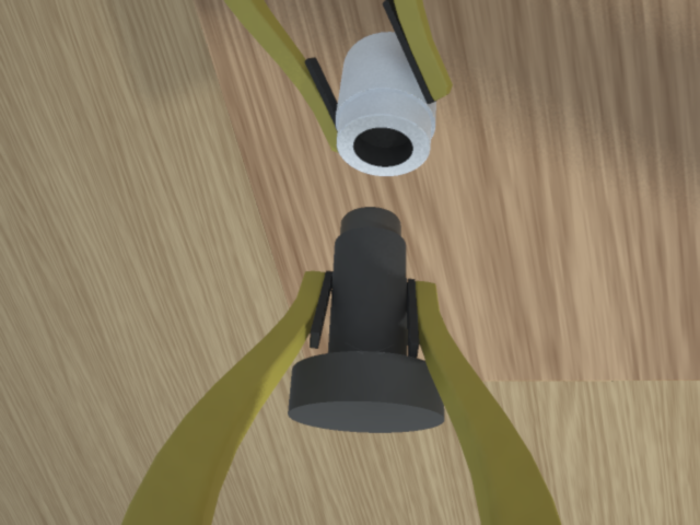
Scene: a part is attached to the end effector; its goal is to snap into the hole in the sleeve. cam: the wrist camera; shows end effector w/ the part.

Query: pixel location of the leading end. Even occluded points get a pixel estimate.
(370, 222)

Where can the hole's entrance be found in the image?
(383, 148)

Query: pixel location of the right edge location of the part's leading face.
(399, 223)

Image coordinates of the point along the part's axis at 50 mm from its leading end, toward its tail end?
(367, 365)

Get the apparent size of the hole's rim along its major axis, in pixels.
60 px

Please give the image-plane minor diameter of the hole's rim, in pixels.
39 px

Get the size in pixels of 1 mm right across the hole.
2.9

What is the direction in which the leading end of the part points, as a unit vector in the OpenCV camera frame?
[0.04, -0.88, 0.47]

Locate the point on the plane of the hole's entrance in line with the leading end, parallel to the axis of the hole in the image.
(376, 164)

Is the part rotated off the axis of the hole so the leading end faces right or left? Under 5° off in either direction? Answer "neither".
neither

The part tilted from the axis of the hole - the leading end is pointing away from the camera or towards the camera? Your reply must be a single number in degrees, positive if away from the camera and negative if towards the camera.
0

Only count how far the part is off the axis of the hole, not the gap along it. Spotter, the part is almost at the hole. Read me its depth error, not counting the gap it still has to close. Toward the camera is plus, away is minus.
-9 mm
